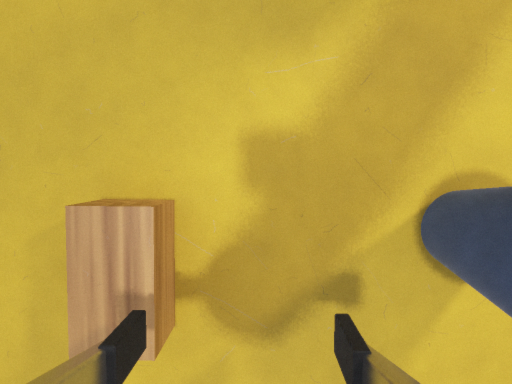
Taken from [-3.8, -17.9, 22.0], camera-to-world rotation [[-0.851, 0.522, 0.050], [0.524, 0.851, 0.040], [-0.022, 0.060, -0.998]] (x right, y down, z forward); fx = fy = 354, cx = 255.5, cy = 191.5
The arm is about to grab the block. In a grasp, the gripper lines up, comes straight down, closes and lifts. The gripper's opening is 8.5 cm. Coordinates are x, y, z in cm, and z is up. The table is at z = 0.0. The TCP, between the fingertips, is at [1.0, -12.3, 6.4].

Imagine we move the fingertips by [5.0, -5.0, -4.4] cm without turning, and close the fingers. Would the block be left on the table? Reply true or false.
false

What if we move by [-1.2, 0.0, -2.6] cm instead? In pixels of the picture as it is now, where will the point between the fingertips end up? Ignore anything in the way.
[262, 296]

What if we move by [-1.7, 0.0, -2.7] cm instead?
[270, 291]

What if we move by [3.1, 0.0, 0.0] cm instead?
[181, 365]

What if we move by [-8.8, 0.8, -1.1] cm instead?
[407, 240]

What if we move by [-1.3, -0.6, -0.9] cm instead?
[256, 297]

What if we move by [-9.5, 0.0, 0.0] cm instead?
[423, 222]
